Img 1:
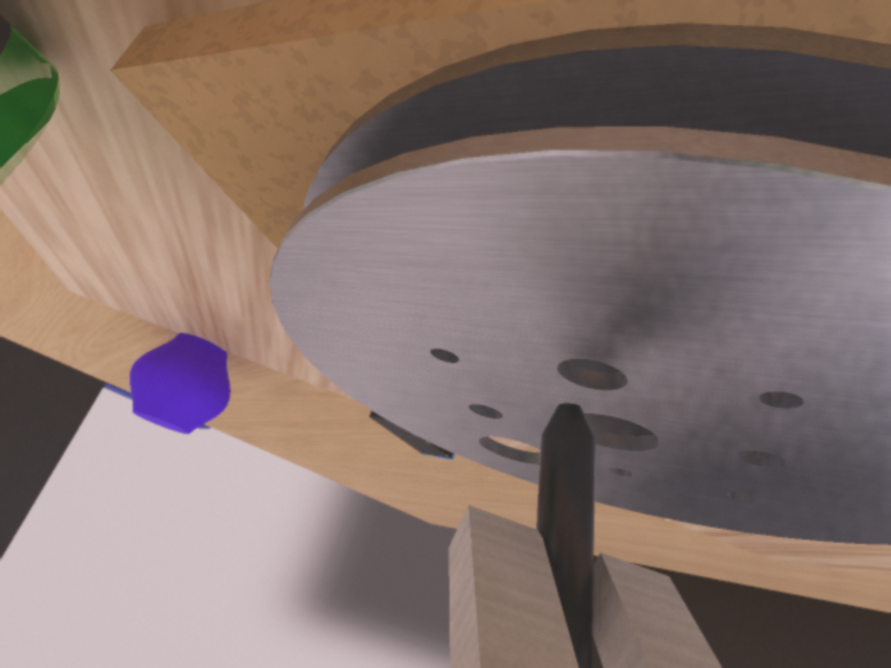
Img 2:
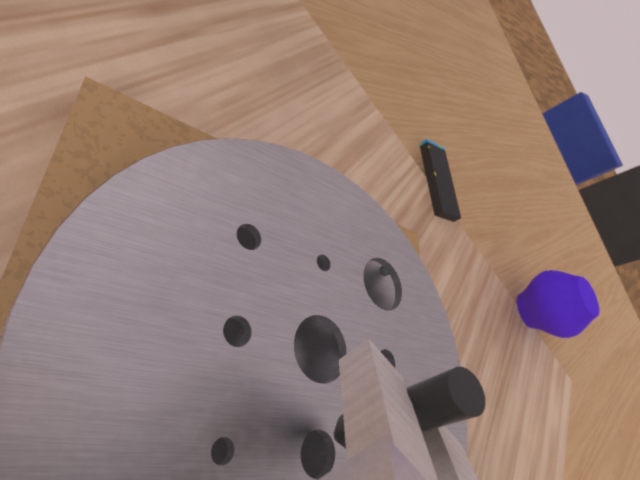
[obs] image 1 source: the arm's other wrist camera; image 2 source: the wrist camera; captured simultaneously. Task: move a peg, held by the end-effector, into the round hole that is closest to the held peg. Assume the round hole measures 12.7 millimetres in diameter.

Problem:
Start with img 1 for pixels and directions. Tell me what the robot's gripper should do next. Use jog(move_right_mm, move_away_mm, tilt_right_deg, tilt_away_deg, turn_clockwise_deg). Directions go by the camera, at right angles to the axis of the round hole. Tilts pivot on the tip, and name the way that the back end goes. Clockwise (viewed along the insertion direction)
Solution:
jog(2.7, -5.7, -10, -7, 0)
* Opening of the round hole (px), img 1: (591, 375)
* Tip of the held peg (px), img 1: (569, 405)
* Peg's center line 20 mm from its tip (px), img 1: (565, 516)
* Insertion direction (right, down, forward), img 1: [0.29, -0.87, 0.41]
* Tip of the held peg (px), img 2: (339, 435)
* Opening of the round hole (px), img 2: (318, 453)
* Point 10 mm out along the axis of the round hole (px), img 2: (341, 454)
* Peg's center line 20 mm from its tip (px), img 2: (381, 420)
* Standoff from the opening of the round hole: 0.005 m
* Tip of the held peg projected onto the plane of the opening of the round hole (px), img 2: (329, 435)
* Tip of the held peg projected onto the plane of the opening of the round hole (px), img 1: (574, 383)
